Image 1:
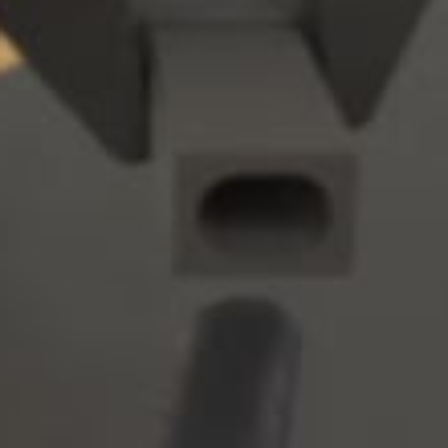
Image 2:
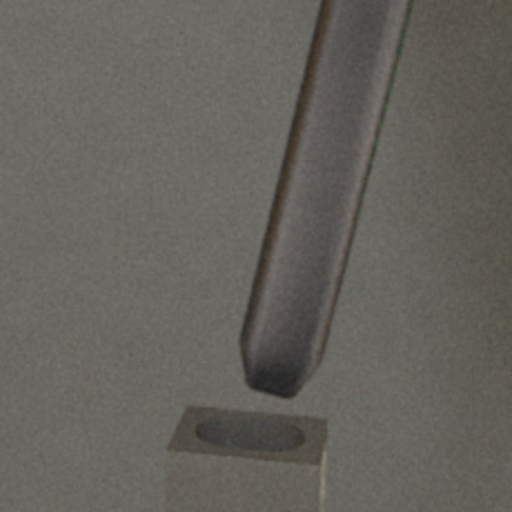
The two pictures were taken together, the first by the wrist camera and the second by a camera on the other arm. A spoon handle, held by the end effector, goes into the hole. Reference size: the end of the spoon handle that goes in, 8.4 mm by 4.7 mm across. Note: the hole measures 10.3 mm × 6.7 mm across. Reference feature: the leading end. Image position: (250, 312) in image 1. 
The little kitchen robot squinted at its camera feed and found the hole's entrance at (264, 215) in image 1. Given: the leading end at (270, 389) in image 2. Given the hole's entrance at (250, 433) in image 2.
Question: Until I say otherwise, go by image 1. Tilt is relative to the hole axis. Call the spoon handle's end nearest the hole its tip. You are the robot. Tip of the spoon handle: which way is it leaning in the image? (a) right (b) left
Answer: a

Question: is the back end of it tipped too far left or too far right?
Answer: left

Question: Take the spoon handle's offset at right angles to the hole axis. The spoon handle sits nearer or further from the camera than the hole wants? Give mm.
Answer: Further, 6.8 mm.
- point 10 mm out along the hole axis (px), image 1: (280, 266)
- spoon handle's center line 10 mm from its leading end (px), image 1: (237, 372)
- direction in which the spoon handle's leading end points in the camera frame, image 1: [0.19, -0.32, 0.93]
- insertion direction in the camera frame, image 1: [0.00, -0.31, 0.95]
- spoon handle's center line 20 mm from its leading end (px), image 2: (318, 195)
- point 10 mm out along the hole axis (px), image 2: (254, 328)
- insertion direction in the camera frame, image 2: [-0.04, 0.99, 0.13]
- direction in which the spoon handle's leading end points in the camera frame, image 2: [-0.23, 0.96, 0.14]
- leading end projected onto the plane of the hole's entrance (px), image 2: (270, 403)
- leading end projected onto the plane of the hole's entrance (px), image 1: (248, 305)

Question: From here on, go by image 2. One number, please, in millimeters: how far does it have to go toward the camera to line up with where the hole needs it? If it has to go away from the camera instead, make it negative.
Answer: +7.2 mm

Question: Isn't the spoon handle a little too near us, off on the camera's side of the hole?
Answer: No
